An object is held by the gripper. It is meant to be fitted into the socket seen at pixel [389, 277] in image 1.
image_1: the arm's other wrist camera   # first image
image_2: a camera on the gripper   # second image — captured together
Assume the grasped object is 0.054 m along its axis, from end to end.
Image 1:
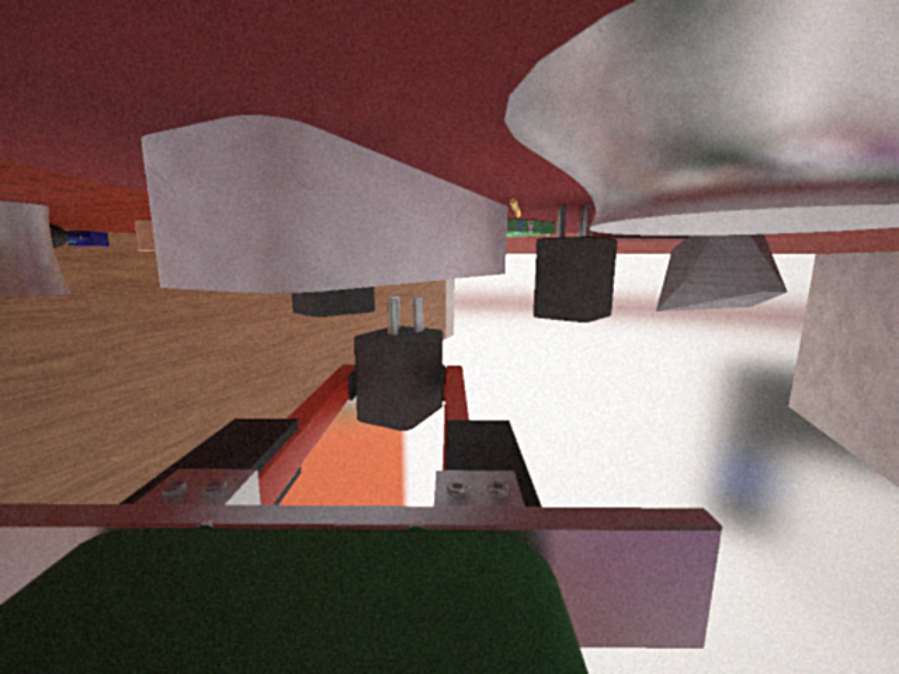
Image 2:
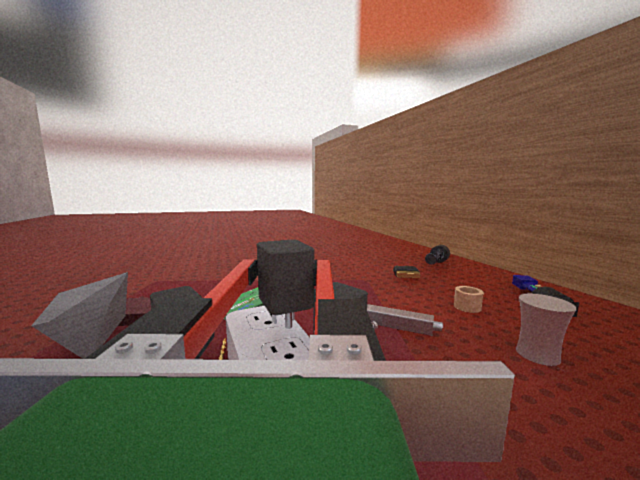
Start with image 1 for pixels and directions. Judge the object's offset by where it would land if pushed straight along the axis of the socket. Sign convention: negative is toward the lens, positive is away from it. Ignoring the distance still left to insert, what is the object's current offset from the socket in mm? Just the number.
16.2

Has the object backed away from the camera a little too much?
Yes

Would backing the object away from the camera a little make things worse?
Yes

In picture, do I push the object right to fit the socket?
No
